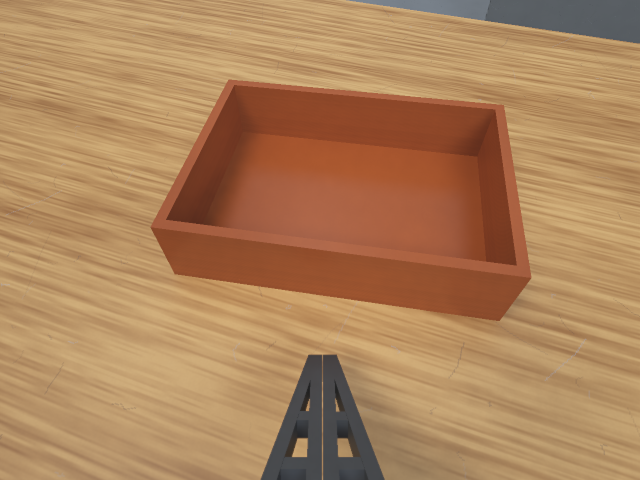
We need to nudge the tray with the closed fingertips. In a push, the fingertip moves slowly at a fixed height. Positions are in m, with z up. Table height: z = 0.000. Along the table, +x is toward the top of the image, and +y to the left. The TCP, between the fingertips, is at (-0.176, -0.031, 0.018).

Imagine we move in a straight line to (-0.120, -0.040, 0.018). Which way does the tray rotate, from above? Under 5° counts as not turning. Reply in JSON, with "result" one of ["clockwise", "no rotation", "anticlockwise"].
{"result": "no rotation"}

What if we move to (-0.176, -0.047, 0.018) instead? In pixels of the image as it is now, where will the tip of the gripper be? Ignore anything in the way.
(374, 360)
